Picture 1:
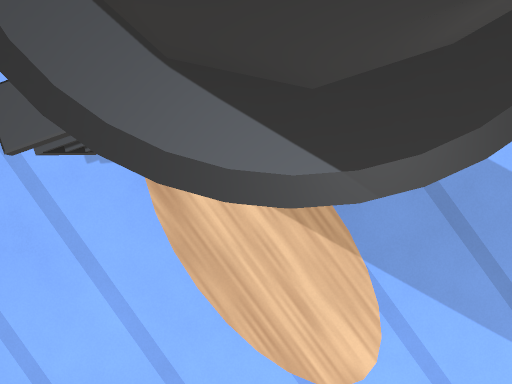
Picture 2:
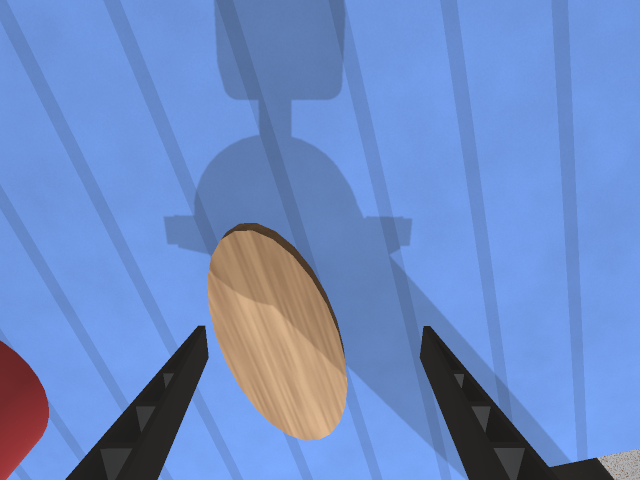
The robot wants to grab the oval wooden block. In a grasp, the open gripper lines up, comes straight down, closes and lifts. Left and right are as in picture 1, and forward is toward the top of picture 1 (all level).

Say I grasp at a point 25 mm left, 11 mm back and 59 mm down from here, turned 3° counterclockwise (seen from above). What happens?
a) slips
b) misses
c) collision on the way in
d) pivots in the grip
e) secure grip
b
